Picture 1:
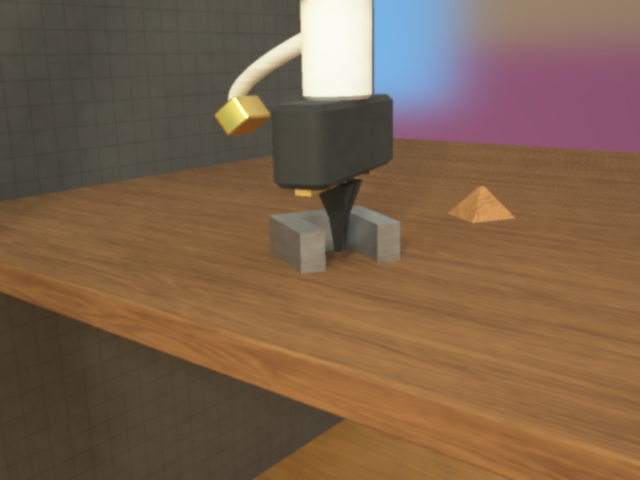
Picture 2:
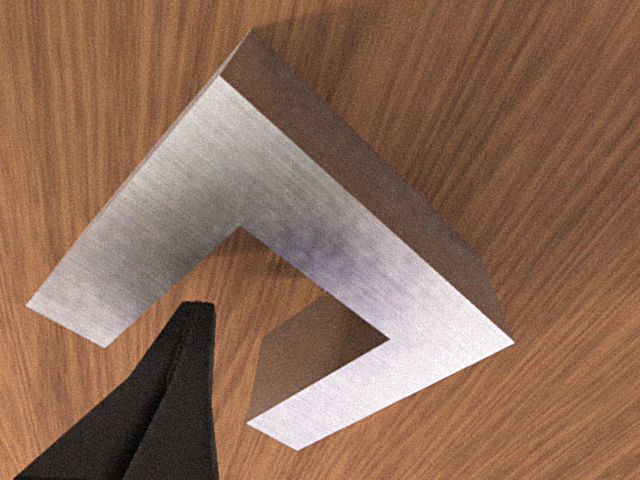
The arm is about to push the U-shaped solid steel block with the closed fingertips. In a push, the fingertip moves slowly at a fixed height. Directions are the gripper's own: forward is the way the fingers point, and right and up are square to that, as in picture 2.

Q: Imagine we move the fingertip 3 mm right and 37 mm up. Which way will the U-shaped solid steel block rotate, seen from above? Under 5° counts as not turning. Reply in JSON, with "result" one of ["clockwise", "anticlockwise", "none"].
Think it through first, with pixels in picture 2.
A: The push goes from [199, 307] to [191, 197].
In picture 2, it goes mostly up.
The center of mass is at [295, 265]. Projected to the push's height, it's at [296, 255].
The push's line passes left of the center of mass.
Pushing up, left of the center of mass, turns it clockwise.
Answer: {"result": "clockwise"}
